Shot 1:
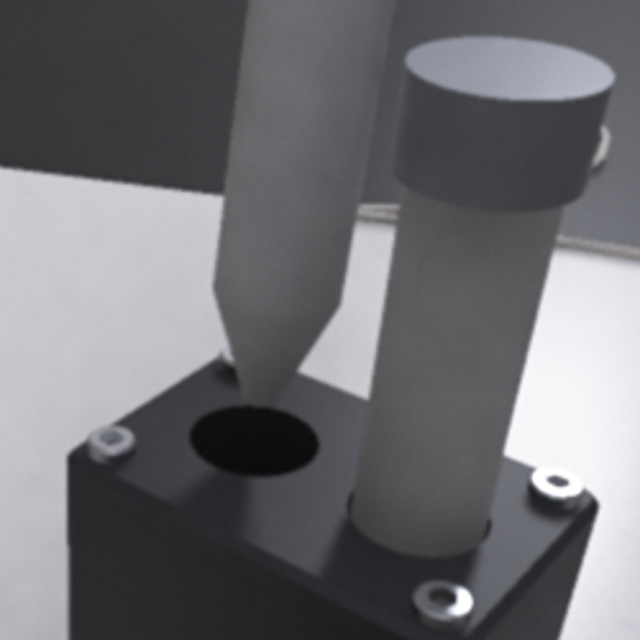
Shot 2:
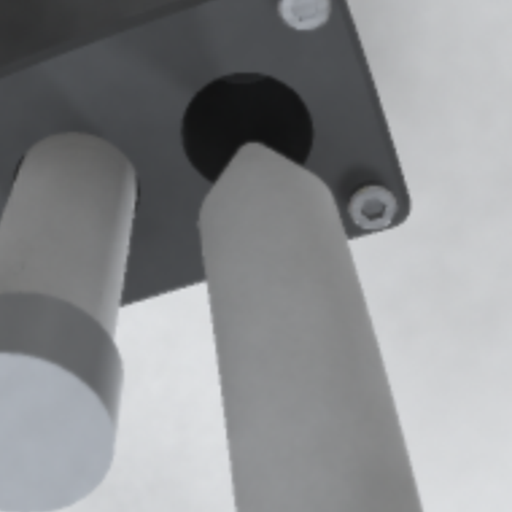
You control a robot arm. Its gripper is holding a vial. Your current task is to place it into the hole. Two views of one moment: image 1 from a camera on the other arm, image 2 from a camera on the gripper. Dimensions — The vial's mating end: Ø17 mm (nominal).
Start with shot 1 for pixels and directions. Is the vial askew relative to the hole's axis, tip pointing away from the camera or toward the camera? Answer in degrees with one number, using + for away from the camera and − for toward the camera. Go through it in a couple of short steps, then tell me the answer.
If it were straight, the vial would be seen about 58° from end-on
It's seen about 68° from end-on
Its tail end leans 68 - 58 = 10° away from the camera, so its tip points toward the camera
=> -10
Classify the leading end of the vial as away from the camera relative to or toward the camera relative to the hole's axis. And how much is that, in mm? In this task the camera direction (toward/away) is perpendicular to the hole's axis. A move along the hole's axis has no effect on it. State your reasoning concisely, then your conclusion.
Shot 1: tip at (260, 401), hole at (254, 439)
Shot 2: tip at (252, 156), hole at (247, 133)
Let g be the gap along the axis, d the offset away from shot 1's camera, and s the offset to the right in shot 1
s ≈ 0.3 mm
In shot 1 it looks 5.4 mm out along the axis: 0.83 g + 0.55 d = 5.4
In shot 2 it looks 0.5 mm across the axis (right is positive): 0.74 d - 0.67 s = 0.5
Solving: g = 5.9 mm, d = 0.9 mm
=> Away, 0.9 mm
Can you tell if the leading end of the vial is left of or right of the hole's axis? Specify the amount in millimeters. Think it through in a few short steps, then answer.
Tip at (260, 401), hole at (254, 439)
Gap along the axis ≈ 5.7 mm
Pushed straight in, it lands at (256, 435)
Its miss has a component of 2.3 px right
Scale that way ≈ 7.21 px/mm
Offset = 2.3 / 7.21 = 0.3 mm
=> Right, 0.3 mm
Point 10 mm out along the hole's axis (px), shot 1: (260, 378)
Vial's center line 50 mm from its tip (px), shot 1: (319, 16)
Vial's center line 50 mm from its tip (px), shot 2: (311, 424)
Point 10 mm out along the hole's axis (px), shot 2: (249, 163)
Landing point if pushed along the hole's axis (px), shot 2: (251, 139)
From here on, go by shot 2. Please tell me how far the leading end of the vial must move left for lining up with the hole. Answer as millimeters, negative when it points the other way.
0.5
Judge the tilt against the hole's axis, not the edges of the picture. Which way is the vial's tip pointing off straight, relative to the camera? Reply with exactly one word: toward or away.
toward
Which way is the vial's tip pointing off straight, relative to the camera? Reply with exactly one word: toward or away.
toward
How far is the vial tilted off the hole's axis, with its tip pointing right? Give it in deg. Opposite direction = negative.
-5
